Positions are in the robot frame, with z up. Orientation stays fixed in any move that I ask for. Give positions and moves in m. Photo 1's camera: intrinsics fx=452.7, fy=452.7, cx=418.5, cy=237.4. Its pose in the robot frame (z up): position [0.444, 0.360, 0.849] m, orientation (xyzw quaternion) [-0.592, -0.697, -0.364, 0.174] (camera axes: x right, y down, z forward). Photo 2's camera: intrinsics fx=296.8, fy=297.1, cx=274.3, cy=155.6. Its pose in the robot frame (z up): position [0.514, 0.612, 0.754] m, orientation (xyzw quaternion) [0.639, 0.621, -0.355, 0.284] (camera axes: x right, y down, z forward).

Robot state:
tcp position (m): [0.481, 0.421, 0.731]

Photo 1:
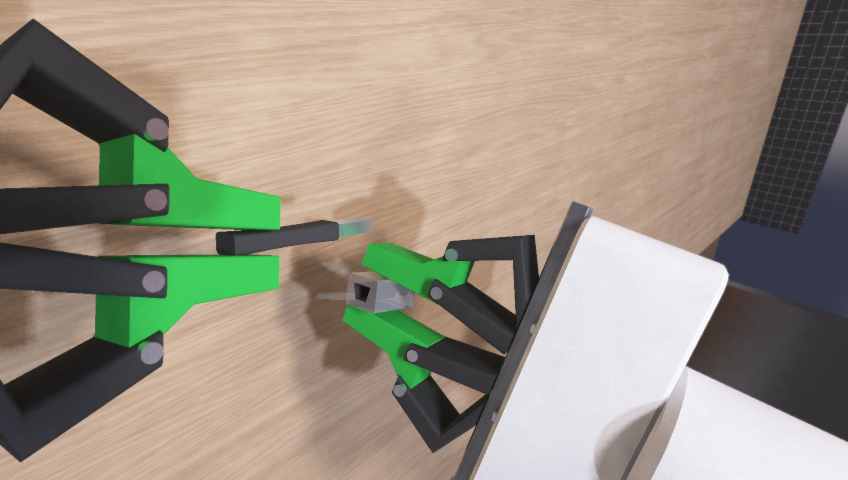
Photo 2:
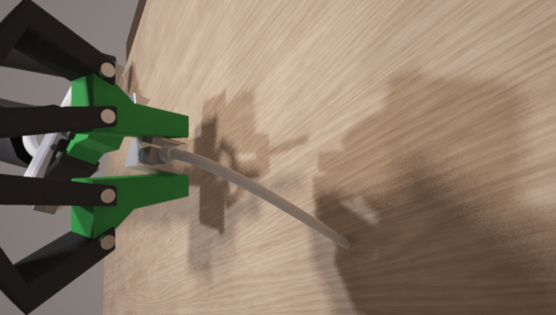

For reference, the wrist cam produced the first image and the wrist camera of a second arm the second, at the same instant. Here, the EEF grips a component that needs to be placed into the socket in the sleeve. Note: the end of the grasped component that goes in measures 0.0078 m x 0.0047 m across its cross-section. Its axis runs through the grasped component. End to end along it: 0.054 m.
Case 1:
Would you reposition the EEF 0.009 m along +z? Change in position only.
[0.000, 0.000, 0.009]
